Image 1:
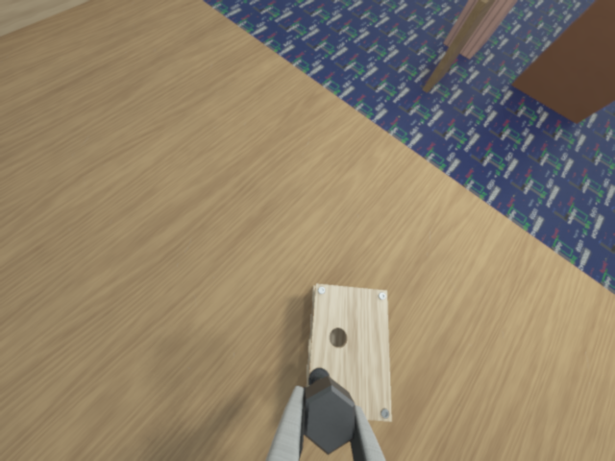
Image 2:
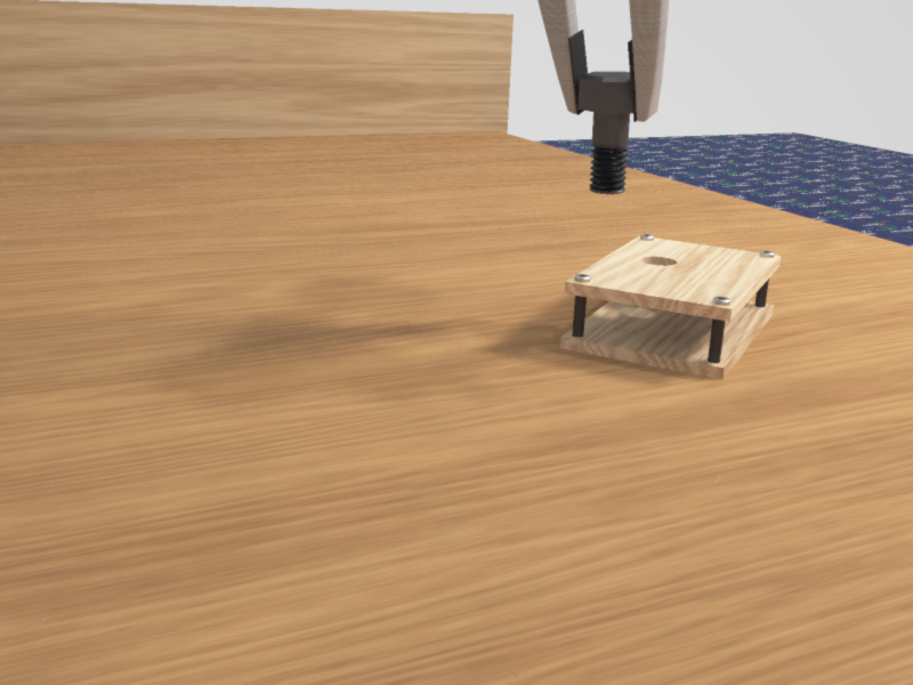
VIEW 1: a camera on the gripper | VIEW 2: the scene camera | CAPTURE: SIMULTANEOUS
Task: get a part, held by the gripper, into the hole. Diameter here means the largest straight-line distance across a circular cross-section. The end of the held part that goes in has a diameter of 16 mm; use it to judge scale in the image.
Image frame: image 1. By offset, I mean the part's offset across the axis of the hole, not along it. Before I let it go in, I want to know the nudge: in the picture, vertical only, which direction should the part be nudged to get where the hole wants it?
Up
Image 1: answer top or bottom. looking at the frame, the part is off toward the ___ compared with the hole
bottom
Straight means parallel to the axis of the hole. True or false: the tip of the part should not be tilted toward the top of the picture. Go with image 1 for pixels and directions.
True
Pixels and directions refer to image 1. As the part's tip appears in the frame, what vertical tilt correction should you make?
Tip tilted down
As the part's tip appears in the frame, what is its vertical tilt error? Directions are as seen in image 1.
Tip tilted up
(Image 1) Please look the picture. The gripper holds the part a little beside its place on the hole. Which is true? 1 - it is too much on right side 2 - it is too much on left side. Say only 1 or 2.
2
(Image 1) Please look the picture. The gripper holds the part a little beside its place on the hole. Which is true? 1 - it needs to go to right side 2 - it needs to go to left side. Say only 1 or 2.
1
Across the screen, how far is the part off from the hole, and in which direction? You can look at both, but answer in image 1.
21.8 mm to the left
